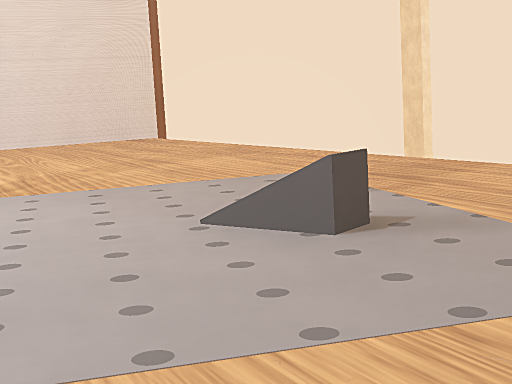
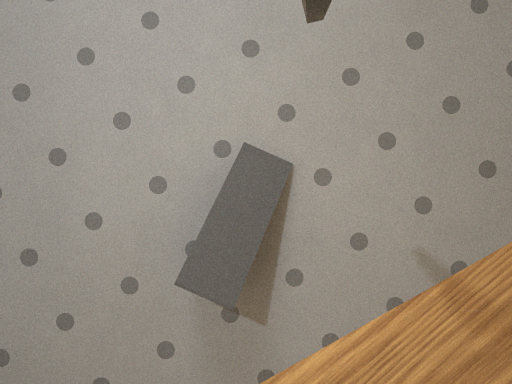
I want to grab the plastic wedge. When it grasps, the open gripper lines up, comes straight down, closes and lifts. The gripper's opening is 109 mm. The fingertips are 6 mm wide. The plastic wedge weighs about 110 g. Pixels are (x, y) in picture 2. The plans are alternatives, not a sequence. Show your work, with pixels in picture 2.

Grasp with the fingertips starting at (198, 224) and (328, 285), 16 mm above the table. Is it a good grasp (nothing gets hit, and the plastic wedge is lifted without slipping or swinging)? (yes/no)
Way in: clear.
The fingers overlap it by 19 mm from their tips.
Width at the pads: 42 mm
Once gripped, the pads press on it head-on.
Weight: about 110 g
Center of mass: (230, 237), 1 mm horizontally from the middle of where it's gripped
The pads can hold that.
Answer: yes

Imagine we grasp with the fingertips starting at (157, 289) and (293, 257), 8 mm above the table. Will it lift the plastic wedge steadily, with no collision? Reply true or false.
Way in: clear.
The fingers overlap it by 41 mm from their tips.
They meet a corner or a slope.
That's too steep for friction to hold.
Answer: false

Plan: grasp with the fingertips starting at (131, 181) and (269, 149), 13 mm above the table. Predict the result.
Way in: clear.
Between the pads: nothing. They close 4 mm short of it.
Answer: The fingers miss it, and close on air.

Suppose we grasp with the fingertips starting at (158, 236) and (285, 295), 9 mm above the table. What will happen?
Way in: clear.
The fingers overlap it by 36 mm from their tips.
Width at the pads: 42 mm
Once gripped, the pads press on it head-on.
Weight: about 110 g
Center of mass: (230, 237), 25 mm horizontally from the middle of where it's gripped
The pads can hold that.
Answer: It's held firmly, and lifts cleanly.

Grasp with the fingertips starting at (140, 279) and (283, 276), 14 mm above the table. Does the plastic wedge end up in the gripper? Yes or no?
Way in: clear.
The fingers overlap it by 35 mm from their tips.
They meet a corner or a slope.
That's too steep for friction to hold.
Answer: No

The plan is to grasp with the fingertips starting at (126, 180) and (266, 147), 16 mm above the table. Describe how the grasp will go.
Way in: clear.
Between the pads: nothing. They close 6 mm short of it.
Answer: The fingers miss it, and close on air.
